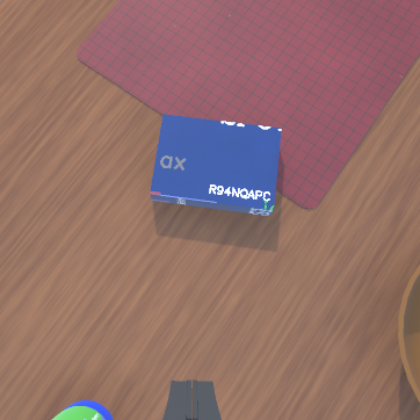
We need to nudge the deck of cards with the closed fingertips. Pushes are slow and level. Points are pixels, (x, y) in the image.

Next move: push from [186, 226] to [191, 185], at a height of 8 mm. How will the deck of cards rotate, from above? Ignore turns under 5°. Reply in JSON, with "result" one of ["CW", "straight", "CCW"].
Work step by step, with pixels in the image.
In the image, it goes mostly up.
The center of mass is at [215, 164].
The push's line passes left of the center of mass.
Pushing up, left of the center of mass, turns it clockwise.
Answer: {"result": "CW"}
